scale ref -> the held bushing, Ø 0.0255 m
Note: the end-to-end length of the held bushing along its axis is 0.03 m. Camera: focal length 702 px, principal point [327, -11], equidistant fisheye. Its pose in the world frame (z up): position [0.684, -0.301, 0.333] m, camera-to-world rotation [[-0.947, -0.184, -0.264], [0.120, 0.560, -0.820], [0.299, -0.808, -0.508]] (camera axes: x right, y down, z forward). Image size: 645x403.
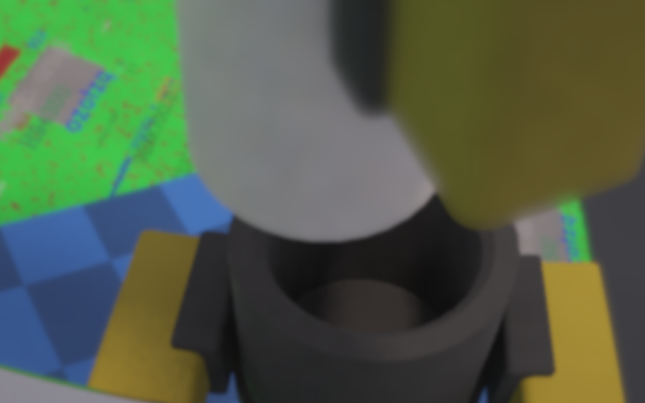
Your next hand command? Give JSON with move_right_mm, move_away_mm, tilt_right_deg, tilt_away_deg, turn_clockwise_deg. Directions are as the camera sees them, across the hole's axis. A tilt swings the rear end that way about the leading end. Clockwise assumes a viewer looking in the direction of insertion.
{"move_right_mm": 6.7, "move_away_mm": 2.7, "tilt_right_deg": -4, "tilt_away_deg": 8, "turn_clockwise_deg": 0}

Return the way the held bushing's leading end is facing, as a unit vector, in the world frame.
[-0.23, -0.08, -0.97]

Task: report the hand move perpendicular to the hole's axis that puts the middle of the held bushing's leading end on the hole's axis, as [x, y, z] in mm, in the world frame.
[-6.9, -1.4, 1.8]

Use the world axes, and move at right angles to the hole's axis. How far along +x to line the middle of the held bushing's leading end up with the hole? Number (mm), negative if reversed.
-6.9

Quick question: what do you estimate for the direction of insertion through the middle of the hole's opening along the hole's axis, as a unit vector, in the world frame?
[-0.27, 0.07, -0.96]

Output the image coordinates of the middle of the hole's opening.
[375, 235]

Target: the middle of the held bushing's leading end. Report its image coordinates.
[318, 128]

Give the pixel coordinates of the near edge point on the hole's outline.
[372, 326]

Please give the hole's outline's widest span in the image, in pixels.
221 px

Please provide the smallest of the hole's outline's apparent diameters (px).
166 px

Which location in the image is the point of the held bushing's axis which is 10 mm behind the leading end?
[327, 53]

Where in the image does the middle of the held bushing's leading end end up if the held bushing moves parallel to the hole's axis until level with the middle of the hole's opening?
[315, 249]

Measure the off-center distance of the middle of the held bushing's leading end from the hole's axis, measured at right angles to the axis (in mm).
7.2 mm
